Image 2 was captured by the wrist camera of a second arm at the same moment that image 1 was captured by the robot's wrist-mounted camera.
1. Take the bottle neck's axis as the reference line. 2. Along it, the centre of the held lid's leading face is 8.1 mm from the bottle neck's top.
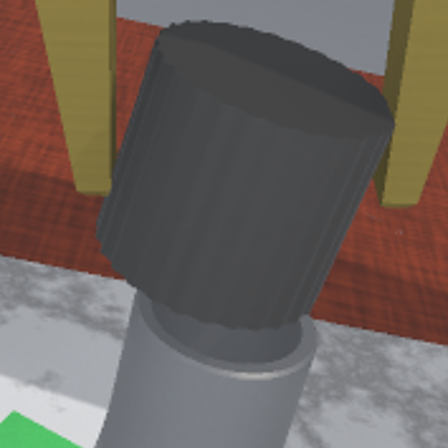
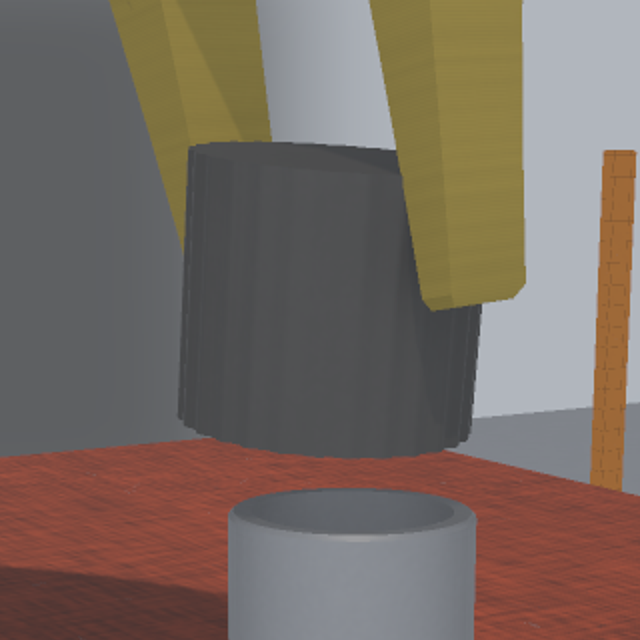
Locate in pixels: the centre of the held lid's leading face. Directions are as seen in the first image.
(207, 255)
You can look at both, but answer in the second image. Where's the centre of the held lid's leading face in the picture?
(324, 421)
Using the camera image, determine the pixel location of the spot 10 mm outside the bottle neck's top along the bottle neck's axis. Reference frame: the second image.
(353, 408)
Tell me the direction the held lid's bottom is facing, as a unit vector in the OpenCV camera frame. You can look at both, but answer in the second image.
[-0.07, 0.95, 0.29]
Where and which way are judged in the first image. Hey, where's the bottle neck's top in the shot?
(227, 314)
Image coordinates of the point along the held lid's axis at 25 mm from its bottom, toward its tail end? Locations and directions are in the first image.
(275, 78)
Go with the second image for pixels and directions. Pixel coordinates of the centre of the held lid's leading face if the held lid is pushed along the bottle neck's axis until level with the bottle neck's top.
(323, 502)
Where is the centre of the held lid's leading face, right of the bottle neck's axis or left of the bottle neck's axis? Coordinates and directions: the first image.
left
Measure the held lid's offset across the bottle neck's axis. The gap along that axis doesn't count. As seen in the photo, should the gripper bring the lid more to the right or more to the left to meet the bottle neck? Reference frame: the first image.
It should bring it more to the right.
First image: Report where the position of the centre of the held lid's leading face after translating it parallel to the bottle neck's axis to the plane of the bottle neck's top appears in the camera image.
(193, 308)
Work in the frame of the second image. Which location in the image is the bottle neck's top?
(352, 509)
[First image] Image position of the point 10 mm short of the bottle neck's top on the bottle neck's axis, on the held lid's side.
(245, 249)
